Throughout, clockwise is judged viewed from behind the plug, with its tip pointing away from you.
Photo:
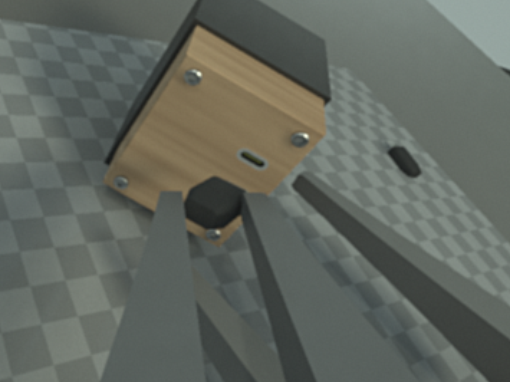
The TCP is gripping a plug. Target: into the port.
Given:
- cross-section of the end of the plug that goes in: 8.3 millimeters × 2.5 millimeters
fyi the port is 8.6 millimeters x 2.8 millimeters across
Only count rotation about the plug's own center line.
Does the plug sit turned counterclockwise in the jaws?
no
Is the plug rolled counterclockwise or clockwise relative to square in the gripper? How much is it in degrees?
18° clockwise
